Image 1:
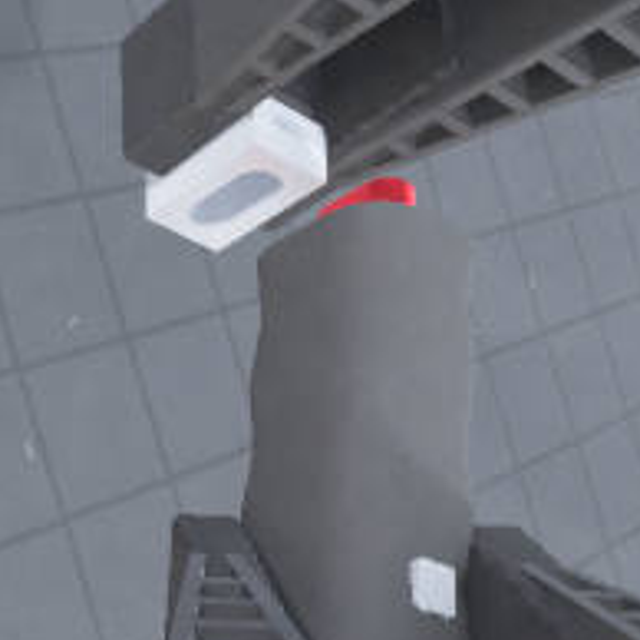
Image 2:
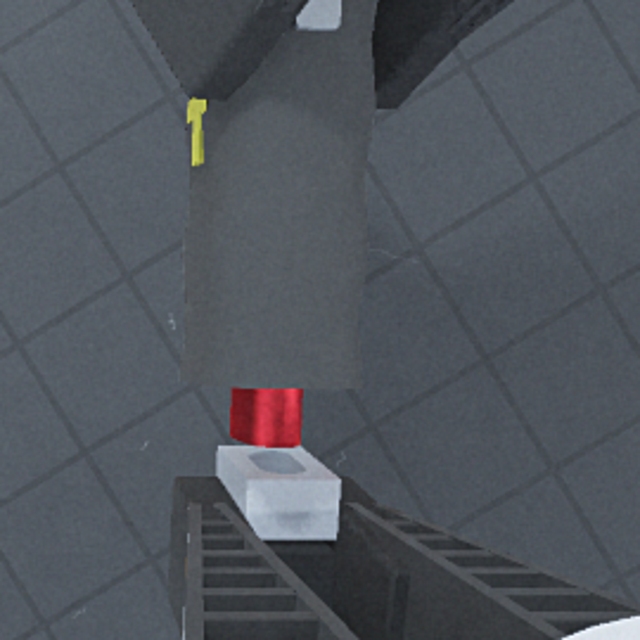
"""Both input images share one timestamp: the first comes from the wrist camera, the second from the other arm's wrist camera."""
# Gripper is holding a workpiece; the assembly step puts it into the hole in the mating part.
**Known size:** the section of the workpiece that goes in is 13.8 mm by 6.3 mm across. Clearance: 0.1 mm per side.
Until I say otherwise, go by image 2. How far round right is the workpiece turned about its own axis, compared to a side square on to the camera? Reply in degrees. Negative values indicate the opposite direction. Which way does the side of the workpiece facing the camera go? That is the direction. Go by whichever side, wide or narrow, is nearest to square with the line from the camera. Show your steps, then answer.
Across its leading end, its midline runs from (240, 441) to (286, 441)
Square to the camera, that would run from (239, 440) to (288, 442)
So it's rolled about 19° right
=> 19
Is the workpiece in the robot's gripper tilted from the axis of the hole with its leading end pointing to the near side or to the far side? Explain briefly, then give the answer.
If it were straight, the workpiece would be seen about 77° from end-on
It's seen about 84° from end-on
Its rear end leans 84 - 77 = 7° to the far side, so its leading end points to the near side
=> near side
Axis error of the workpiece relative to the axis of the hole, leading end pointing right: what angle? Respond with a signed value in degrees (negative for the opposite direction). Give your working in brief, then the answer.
Leading end at (263, 441)
30 mm back along its center line: (273, 200)
If it were straight, that would be at (277, 198)
The difference has a component of 4.4 px left
At about 8.46 px/mm, that's 4.4 / 8.46 = 0.5 mm
Its rear end leans asin(0.5 / 30) = 1° that way, so its leading end points right
=> 1
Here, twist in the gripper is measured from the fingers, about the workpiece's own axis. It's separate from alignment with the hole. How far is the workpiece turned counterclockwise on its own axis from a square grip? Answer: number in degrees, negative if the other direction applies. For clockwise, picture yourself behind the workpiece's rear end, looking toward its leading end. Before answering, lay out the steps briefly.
Across its leading end, its midline runs from (240, 441) to (286, 441)
Square in the fingers, that would run from (247, 443) to (279, 440)
So it's rolled about 29° clockwise
=> -29
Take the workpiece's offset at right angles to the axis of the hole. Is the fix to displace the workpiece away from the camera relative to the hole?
Yes
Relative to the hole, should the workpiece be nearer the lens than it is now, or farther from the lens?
Farther
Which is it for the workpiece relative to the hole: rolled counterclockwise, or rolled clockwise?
counterclockwise
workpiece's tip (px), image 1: (365, 202)
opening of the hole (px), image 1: (234, 200)
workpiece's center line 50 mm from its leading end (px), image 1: (350, 608)
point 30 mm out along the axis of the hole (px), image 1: (240, 408)
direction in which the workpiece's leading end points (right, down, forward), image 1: [0.13, -0.92, 0.36]
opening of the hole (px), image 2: (275, 461)
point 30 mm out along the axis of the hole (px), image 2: (287, 249)
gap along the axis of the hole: 6.6 mm
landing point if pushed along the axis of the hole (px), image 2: (261, 491)
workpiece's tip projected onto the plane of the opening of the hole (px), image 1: (361, 158)
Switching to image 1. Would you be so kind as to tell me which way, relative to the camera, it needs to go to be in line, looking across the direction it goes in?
Away from the camera
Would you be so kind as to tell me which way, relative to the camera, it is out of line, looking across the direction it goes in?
Toward the camera
